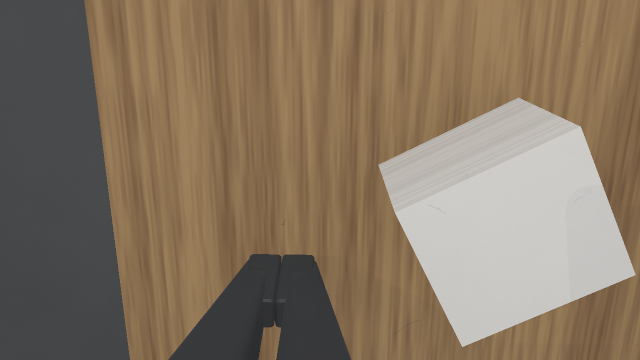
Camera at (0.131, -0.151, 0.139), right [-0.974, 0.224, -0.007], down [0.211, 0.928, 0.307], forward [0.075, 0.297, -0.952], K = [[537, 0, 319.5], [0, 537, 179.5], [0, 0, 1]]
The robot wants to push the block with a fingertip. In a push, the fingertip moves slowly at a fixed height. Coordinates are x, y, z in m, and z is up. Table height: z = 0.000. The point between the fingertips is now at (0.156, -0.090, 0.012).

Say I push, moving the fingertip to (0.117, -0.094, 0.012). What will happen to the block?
It slides along with almost no turn.

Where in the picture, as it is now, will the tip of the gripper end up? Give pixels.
(428, 222)

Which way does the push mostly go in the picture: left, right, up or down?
right

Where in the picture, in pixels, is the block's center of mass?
(492, 213)

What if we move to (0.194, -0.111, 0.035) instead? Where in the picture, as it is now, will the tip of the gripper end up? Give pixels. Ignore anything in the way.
(76, 263)
